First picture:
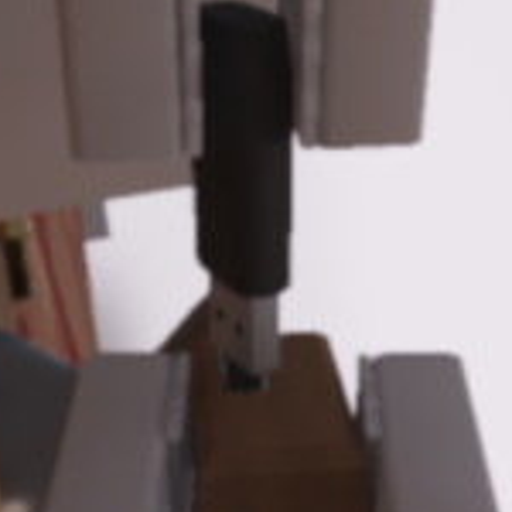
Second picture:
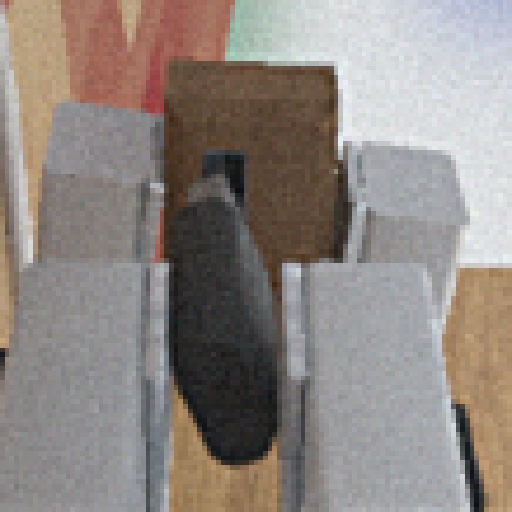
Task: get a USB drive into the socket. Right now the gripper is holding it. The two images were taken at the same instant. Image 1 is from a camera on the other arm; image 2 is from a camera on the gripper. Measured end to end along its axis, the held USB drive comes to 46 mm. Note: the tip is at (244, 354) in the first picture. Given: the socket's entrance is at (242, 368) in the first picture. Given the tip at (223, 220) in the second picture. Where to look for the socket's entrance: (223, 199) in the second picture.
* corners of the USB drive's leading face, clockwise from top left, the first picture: (209, 341), (237, 333), (280, 368), (251, 377)
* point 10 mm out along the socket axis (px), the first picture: (241, 303)
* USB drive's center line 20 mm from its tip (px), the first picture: (241, 217)
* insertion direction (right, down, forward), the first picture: [0.01, 0.85, 0.52]
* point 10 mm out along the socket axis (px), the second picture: (222, 233)
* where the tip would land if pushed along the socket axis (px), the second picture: (224, 210)
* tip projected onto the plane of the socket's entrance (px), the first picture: (244, 373)
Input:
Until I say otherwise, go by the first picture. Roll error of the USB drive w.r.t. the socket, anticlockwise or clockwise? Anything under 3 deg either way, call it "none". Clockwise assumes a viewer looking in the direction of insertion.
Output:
anticlockwise
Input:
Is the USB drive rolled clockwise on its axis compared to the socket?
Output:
no
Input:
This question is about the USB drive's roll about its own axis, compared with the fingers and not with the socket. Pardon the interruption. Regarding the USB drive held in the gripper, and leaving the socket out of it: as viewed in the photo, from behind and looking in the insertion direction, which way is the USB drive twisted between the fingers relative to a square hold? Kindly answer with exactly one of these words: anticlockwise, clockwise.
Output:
anticlockwise
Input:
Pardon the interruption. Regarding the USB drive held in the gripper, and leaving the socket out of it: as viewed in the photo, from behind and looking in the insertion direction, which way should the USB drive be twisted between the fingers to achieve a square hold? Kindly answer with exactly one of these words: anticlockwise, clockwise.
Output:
clockwise
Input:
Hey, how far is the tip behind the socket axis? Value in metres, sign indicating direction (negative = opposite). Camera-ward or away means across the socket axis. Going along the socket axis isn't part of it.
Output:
-0.001
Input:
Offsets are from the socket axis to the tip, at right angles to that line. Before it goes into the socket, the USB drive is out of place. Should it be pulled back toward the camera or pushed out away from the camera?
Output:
Pushed out
